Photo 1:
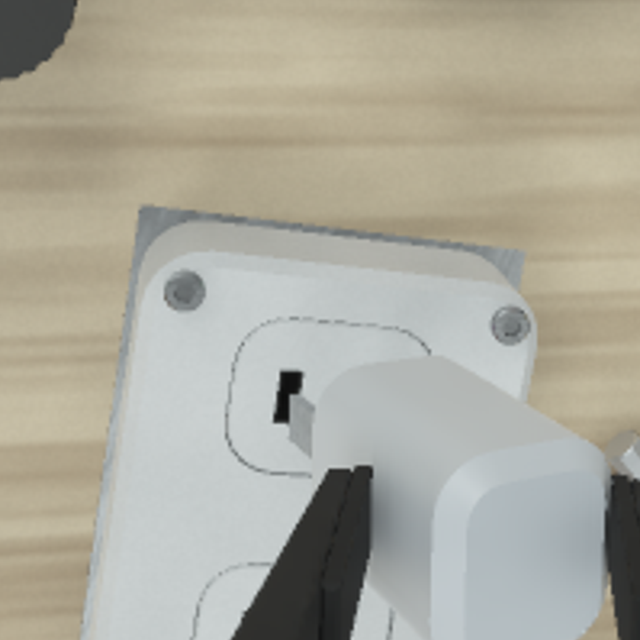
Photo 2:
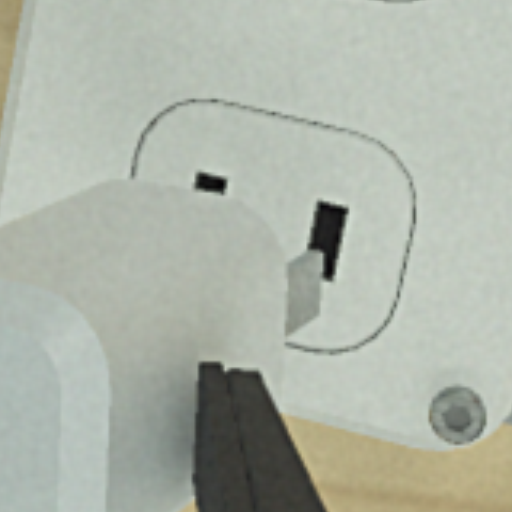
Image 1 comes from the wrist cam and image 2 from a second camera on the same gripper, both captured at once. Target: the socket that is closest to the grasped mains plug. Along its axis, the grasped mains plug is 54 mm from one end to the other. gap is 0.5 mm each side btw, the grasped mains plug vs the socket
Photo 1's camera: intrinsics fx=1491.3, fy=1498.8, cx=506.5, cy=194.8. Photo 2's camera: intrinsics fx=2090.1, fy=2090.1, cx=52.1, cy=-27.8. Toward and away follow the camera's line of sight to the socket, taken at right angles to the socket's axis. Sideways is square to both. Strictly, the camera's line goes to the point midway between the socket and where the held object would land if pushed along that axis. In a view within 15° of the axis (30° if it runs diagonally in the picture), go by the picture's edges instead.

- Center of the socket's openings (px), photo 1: [331, 401]
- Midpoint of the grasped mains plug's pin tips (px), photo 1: [335, 409]
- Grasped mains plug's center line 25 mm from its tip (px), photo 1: [415, 470]
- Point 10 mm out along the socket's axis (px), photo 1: [341, 426]
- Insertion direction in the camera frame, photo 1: [-0.24, -0.22, 0.95]
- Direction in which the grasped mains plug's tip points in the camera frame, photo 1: [-0.49, -0.18, 0.85]
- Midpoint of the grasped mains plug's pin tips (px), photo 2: [256, 270]
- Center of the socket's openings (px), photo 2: [264, 226]
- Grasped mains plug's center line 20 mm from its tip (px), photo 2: [164, 323]
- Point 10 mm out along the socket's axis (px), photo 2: [249, 250]
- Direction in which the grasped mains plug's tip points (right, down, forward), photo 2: [0.50, -0.12, 0.86]
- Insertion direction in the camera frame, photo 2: [0.25, -0.12, 0.96]
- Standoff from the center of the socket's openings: 9.0 mm
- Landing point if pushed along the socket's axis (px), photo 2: [270, 247]
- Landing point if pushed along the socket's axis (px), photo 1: [327, 387]
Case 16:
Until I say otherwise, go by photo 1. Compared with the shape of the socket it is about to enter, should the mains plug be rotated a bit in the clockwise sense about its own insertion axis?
Yes
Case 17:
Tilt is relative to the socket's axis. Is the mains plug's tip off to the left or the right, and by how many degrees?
The left, 15.1°
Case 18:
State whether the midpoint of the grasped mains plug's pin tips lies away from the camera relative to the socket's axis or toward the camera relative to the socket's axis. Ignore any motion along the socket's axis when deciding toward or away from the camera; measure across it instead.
Toward
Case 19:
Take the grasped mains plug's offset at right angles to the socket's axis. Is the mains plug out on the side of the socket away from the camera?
No
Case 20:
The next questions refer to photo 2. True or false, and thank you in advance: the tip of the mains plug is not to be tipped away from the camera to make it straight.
False
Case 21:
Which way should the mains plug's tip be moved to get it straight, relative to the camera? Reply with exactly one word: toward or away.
away
